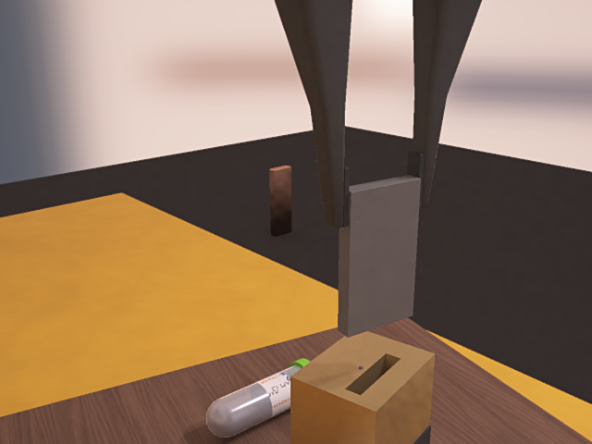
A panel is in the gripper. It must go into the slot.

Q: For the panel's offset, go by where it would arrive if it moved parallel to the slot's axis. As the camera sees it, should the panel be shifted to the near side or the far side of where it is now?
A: the far side
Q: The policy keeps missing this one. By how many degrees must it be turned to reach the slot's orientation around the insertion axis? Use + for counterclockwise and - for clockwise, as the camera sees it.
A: 21°
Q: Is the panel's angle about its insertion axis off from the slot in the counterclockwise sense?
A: No.
